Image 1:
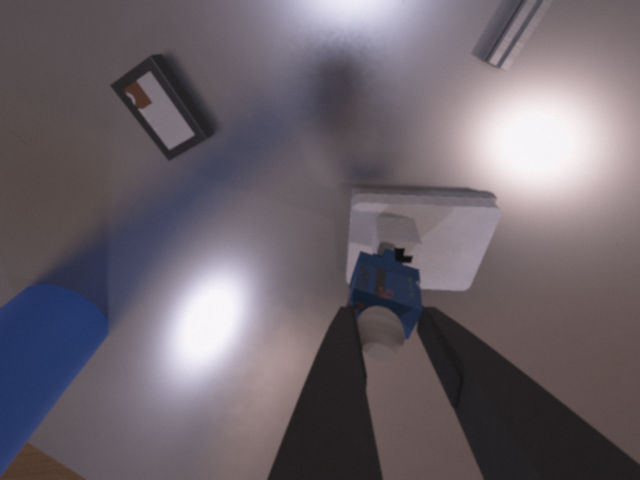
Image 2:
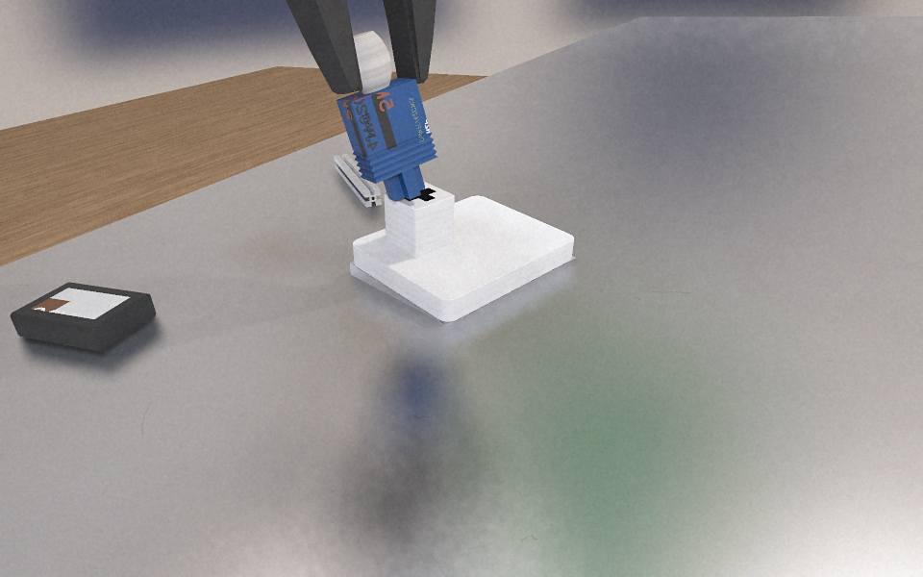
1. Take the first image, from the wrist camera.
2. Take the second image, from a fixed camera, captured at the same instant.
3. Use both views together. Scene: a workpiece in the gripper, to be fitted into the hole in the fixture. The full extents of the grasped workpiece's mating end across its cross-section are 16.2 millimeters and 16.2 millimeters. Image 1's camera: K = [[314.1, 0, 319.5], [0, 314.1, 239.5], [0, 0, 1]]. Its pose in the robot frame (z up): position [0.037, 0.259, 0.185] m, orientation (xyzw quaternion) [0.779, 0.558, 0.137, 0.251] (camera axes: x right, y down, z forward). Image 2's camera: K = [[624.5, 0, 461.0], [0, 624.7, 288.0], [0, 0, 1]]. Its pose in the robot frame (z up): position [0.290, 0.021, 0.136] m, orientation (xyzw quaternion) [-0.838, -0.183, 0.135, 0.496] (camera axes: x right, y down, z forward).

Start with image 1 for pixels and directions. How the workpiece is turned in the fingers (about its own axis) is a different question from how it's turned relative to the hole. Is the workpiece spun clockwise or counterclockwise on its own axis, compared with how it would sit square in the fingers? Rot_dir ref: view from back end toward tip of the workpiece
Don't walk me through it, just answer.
Clockwise
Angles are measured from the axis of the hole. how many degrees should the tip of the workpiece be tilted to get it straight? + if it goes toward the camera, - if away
+14°
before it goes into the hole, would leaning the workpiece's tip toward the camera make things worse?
no
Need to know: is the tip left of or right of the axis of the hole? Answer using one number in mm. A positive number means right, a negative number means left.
-6.8
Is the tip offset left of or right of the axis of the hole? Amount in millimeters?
Left, 6.8 mm
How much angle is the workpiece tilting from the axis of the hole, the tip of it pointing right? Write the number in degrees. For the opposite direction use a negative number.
5
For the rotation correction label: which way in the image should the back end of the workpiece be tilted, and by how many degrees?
Right, 5°
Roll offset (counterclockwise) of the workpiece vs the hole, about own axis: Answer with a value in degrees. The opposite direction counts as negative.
-11
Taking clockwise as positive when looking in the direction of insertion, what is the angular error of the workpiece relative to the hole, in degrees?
11°
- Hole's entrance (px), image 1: (397, 259)
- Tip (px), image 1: (385, 261)
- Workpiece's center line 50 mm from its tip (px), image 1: (381, 318)
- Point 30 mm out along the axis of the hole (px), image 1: (405, 299)
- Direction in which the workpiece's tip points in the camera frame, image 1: [0.22, -0.43, 0.88]
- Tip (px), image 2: (407, 194)
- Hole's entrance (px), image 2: (419, 194)
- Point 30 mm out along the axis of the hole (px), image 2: (418, 130)
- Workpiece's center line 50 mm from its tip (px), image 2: (373, 82)
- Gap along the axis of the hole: 2.1 mm
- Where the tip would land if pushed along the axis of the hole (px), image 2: (407, 198)
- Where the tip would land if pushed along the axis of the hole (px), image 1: (385, 258)
